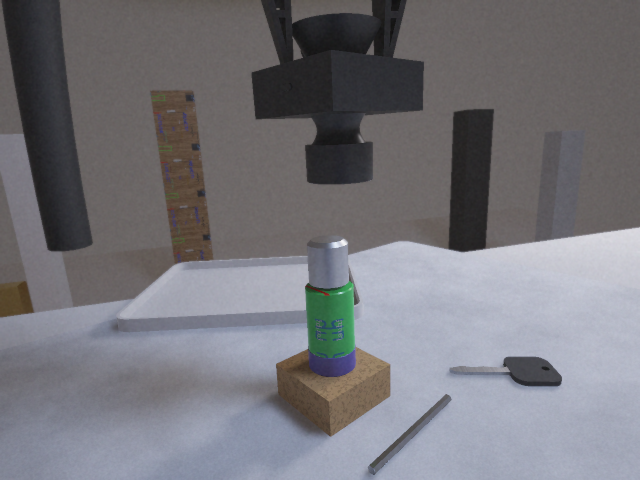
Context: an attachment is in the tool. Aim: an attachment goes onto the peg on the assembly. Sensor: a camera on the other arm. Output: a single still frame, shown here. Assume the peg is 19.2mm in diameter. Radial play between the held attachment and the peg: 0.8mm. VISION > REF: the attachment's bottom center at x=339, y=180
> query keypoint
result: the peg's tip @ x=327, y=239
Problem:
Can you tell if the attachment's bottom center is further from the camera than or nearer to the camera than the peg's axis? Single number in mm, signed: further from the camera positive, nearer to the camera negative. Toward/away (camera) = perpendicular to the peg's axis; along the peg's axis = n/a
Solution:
-2
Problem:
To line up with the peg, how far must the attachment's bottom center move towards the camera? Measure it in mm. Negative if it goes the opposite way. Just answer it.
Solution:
-2
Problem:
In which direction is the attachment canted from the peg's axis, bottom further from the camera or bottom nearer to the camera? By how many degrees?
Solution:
Further, 2°
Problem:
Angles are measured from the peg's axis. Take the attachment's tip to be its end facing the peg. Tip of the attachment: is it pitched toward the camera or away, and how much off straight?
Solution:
Away, 2°
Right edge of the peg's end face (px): x=343, y=238
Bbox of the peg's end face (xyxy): [310, 235, 343, 243]
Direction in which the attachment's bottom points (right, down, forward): [0.05, 0.96, 0.28]
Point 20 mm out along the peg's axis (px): x=325, y=196
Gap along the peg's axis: 27 mm
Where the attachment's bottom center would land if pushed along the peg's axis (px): x=341, y=239
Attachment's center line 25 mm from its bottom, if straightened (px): x=337, y=120
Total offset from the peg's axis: 7 mm
